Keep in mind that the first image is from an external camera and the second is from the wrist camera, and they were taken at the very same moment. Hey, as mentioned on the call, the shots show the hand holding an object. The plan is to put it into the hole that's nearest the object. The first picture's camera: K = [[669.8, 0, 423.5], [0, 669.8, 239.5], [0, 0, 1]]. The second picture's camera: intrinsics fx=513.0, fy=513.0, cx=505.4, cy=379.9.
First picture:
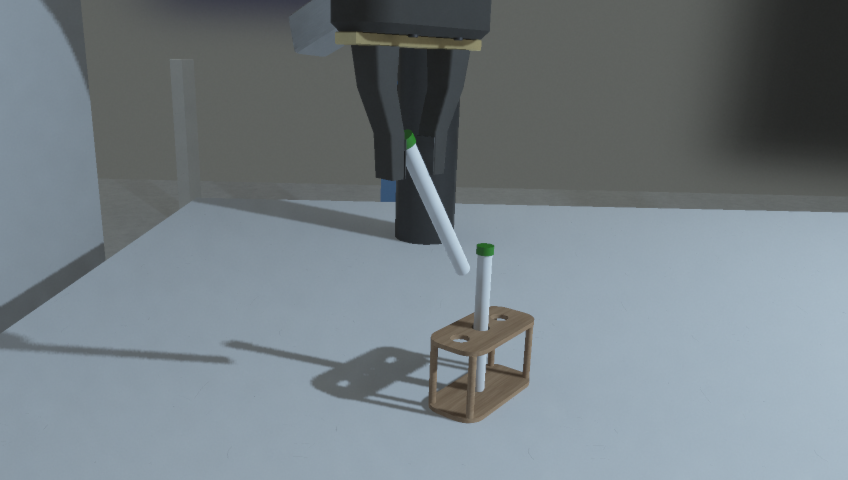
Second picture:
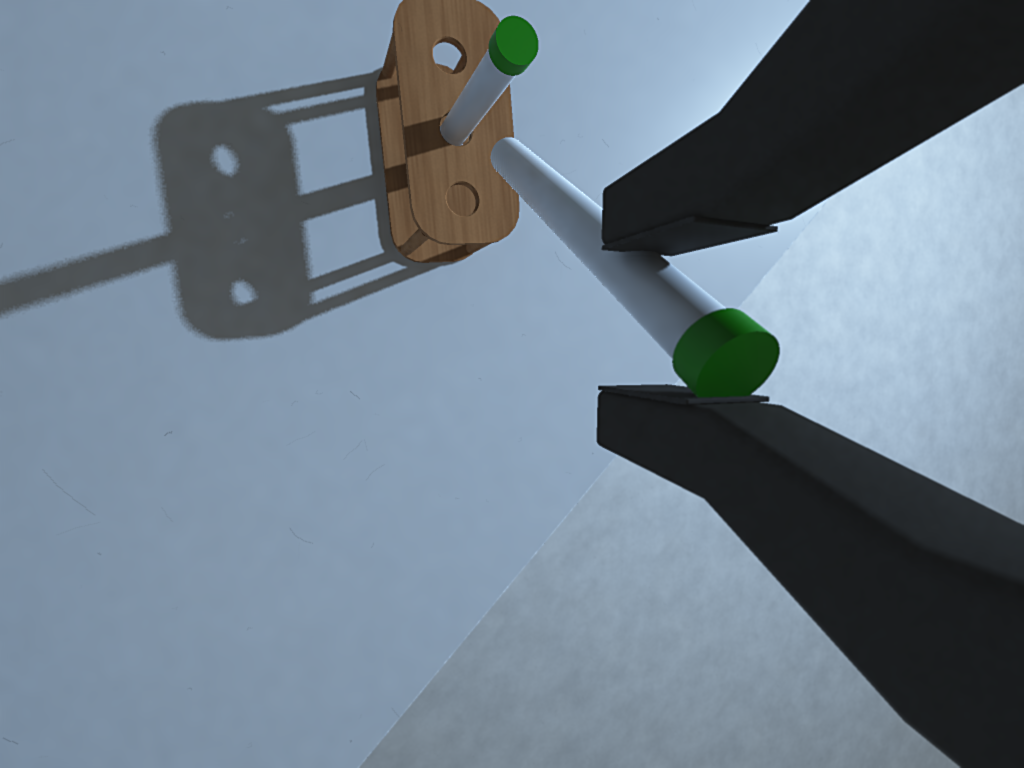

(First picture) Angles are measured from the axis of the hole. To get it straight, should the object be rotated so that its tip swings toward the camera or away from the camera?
Toward the camera
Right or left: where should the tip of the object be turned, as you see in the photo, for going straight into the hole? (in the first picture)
left
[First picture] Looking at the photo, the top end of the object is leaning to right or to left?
left
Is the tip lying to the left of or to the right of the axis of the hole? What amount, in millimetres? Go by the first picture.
0.3 mm left
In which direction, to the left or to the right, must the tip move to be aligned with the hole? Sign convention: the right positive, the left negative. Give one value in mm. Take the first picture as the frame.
+0.3
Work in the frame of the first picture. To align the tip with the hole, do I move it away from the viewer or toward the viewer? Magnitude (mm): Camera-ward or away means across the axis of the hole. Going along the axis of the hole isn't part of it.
0.6 mm toward
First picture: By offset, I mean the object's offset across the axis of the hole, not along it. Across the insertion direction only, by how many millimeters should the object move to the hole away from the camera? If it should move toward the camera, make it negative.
-0.6 mm
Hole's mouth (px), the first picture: (460, 338)
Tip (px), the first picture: (463, 270)
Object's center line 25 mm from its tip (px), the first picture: (449, 241)
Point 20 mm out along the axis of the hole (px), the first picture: (461, 309)
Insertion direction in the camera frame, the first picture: [-0.03, 0.97, 0.26]
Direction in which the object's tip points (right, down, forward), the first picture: [0.35, 0.73, 0.59]
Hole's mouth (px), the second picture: (462, 199)
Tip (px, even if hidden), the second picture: (506, 155)
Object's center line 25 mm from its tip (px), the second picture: (536, 182)
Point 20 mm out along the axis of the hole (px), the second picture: (480, 183)
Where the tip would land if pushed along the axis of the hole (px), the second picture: (460, 198)
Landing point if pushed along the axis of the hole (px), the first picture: (459, 337)
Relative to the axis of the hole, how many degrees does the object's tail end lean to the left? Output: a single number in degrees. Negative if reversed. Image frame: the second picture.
+1
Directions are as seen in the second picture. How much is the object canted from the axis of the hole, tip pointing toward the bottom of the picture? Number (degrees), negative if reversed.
-32
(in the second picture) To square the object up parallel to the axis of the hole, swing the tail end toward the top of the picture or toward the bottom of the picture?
Up
